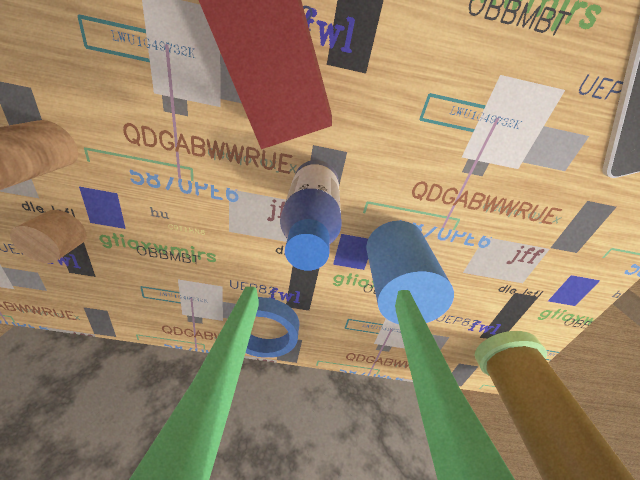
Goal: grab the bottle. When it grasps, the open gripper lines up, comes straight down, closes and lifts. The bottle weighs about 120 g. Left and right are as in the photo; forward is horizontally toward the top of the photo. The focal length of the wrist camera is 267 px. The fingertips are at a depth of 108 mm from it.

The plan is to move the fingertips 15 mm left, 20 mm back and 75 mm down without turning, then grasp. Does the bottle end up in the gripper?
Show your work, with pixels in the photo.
Open fingertips: (264, 239) and (346, 240)
Their height above the table: 108 mm
Way in: clear.
The fingers overlap it by 17 mm from their tips.
Width at the pads: 27 mm
Once gripped, the pads press on it head-on.
Weight: about 120 g
Center of mass: (313, 204), 1 mm horizontally from the middle of where it's gripped
The pads can hold that.
Answer: Yes
